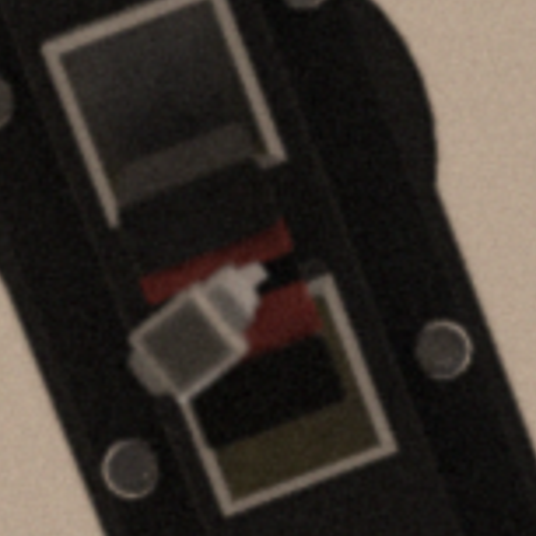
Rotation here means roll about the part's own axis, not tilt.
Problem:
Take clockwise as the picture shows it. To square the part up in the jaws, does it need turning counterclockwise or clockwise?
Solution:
Clockwise
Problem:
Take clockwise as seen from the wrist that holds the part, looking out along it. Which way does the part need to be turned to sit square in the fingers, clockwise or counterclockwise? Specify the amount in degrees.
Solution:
Counterclockwise, 18°
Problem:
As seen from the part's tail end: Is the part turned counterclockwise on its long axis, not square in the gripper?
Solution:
No
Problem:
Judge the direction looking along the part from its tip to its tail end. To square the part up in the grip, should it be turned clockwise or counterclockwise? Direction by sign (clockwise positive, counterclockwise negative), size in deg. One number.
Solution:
18
